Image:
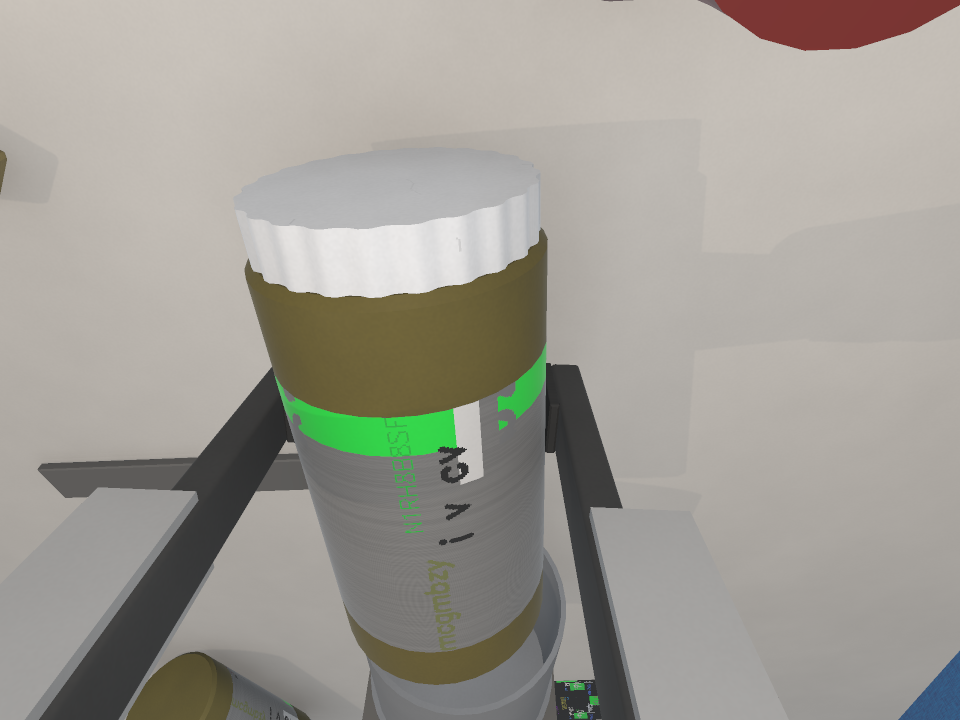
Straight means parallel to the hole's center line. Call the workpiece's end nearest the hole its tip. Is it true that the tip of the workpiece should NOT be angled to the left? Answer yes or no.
no
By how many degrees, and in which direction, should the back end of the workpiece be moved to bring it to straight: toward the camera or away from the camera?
9°, toward the camera
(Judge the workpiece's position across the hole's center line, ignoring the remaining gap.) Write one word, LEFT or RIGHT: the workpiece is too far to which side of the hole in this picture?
LEFT
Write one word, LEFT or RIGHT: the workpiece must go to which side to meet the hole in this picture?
RIGHT
